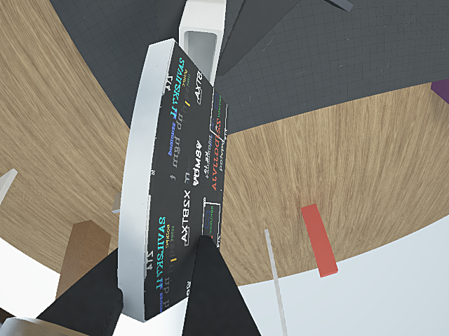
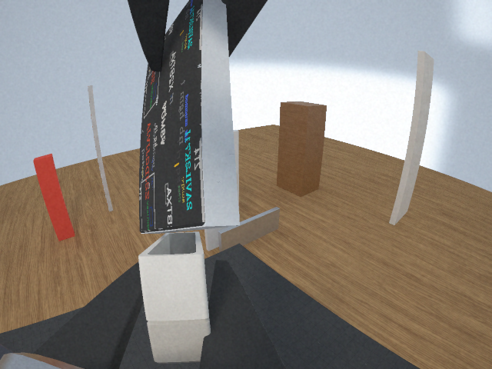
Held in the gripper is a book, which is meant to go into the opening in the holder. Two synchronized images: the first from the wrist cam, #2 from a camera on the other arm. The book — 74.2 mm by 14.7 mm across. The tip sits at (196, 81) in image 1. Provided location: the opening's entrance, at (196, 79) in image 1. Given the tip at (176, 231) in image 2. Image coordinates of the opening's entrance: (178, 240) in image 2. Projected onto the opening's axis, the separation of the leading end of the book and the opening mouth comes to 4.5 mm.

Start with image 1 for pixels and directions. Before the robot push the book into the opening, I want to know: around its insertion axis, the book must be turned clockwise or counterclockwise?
Clockwise
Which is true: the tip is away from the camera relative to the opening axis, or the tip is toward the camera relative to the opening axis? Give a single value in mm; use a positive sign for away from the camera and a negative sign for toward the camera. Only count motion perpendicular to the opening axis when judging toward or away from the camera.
-4.1
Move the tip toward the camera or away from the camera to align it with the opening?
Away
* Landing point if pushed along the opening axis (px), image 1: (197, 74)
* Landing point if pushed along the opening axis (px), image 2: (177, 241)
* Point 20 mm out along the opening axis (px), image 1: (193, 108)
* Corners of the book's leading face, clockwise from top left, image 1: (149, 45), (173, 38), (228, 106), (211, 108)
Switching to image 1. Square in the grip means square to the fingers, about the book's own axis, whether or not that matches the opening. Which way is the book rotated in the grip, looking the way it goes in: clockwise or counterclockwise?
counterclockwise
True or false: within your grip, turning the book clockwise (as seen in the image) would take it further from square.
False
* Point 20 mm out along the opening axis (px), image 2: (176, 195)
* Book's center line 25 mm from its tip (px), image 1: (191, 121)
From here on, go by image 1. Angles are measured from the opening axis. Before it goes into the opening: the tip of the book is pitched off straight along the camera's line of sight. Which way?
Toward the lens
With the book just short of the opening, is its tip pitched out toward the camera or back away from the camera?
Out toward the camera
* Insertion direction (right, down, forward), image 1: [0.05, -0.96, 0.27]
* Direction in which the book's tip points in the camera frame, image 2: [0.07, 0.98, -0.19]
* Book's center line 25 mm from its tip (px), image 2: (174, 175)
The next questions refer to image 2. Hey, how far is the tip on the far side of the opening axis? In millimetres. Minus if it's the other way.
-4.1
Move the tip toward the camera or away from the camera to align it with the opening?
Away
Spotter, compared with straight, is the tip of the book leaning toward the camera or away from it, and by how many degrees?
Toward the camera, 6°
